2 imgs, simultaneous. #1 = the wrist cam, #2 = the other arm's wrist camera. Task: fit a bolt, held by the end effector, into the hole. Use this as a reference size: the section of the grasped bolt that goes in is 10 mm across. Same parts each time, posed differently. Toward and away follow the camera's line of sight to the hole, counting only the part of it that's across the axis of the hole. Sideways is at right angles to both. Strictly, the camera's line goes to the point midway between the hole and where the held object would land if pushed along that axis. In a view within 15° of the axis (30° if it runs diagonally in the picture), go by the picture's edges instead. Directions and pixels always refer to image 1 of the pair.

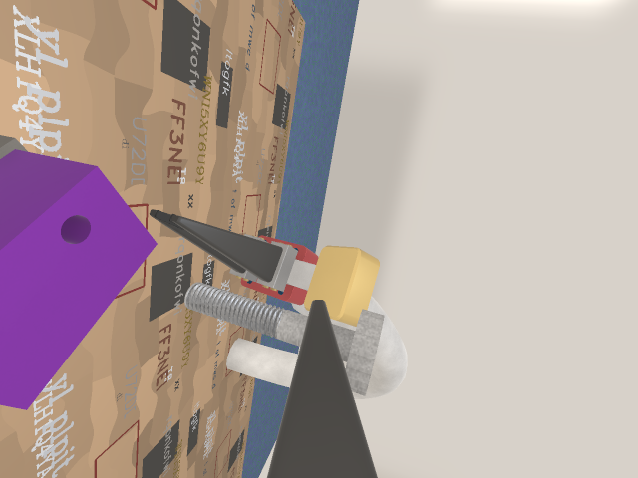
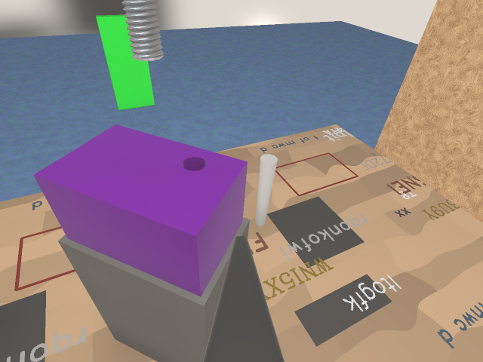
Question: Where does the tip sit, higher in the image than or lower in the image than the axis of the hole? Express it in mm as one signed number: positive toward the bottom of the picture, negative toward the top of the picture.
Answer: 11

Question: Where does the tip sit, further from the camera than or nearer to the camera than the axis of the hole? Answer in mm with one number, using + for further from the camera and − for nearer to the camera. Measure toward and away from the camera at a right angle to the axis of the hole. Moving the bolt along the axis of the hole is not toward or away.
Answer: 9

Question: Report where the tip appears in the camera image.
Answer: [193, 295]

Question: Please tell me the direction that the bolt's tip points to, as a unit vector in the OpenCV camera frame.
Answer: [-0.94, -0.23, 0.24]

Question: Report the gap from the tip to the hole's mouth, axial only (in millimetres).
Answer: 49

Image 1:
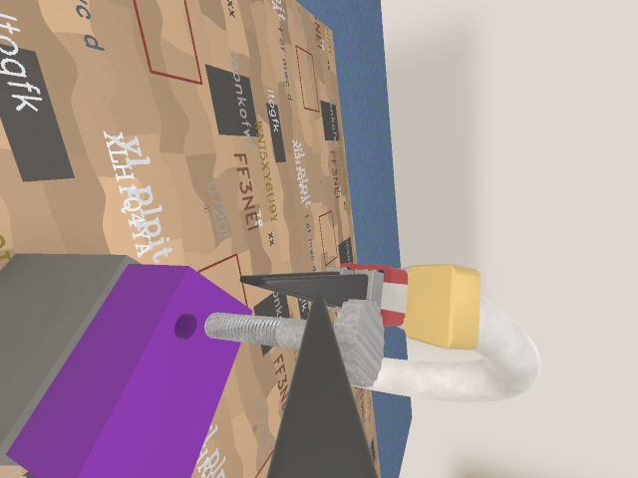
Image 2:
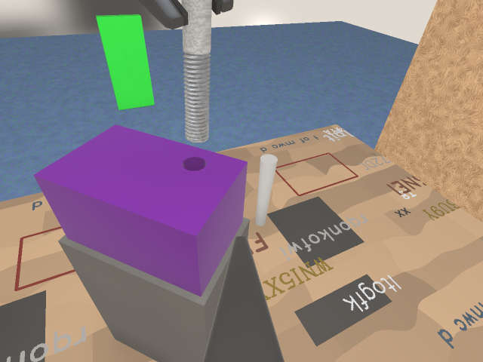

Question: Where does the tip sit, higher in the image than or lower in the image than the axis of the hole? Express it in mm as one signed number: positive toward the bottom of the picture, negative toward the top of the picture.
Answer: -2

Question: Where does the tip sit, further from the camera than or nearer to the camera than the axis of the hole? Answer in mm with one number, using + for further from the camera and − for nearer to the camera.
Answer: 0

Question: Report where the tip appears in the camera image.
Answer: [214, 324]

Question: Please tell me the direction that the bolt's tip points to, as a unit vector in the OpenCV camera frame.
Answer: [-0.87, 0.06, 0.49]

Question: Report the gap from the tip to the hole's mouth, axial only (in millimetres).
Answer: 15

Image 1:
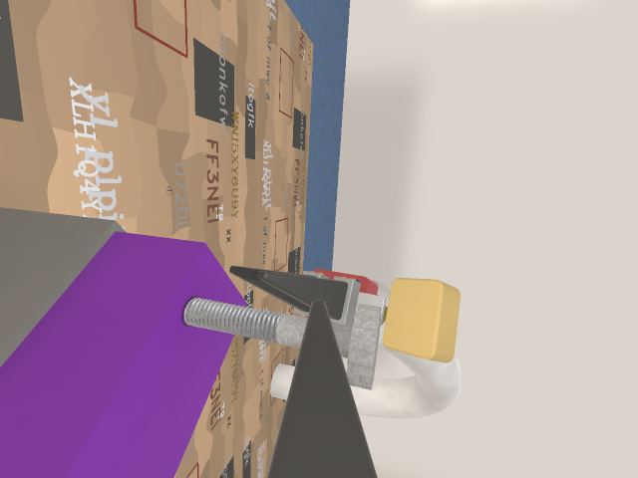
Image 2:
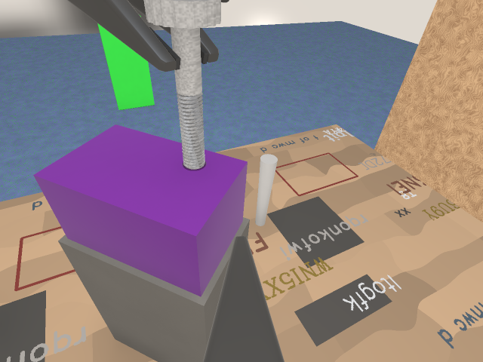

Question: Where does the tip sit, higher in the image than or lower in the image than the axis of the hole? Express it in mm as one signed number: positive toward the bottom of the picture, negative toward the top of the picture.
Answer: 0

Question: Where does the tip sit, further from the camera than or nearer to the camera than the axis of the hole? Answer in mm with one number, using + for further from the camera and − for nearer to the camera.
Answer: 0

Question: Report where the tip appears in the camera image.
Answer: [192, 311]

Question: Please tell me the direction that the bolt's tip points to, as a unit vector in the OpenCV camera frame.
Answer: [-0.96, -0.11, 0.26]

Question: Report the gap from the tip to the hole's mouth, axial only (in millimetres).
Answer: 0

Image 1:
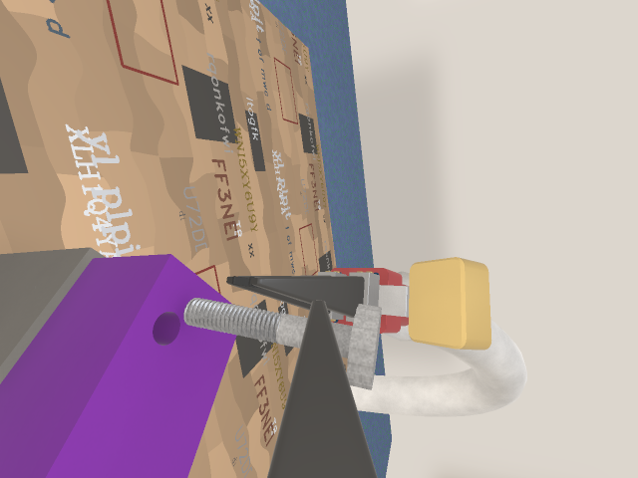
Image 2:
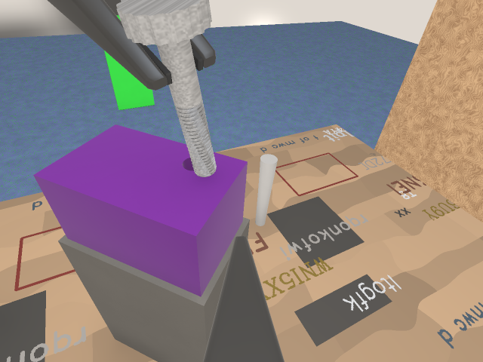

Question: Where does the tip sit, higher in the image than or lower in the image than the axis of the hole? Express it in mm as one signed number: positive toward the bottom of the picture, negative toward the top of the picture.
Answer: -6

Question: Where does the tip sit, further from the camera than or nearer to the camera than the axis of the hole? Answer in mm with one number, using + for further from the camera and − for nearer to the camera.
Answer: 7

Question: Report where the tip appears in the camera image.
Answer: [192, 311]

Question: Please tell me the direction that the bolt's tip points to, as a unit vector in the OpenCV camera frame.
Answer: [-0.96, -0.11, 0.26]

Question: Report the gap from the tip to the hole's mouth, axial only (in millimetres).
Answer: 3

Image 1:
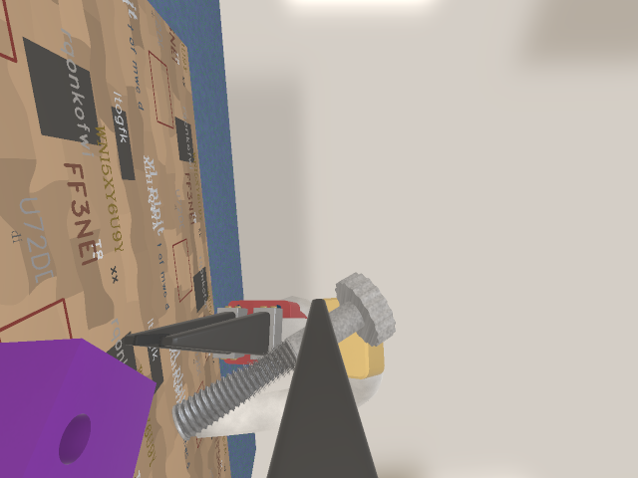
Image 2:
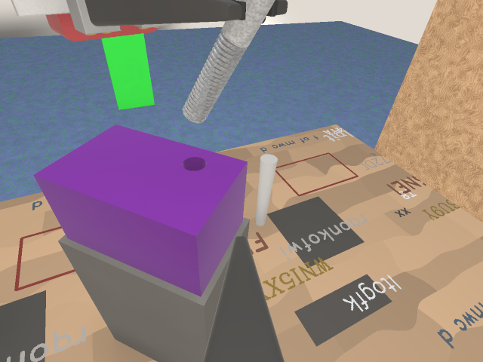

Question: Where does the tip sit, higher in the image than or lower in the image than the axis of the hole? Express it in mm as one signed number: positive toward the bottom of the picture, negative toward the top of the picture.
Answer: -2

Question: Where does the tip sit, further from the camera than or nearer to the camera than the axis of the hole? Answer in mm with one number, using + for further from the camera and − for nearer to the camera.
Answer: 1

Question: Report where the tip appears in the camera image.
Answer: [180, 423]

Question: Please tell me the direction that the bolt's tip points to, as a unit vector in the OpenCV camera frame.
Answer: [-0.85, 0.42, -0.33]

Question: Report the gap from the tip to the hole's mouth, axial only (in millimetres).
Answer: 26
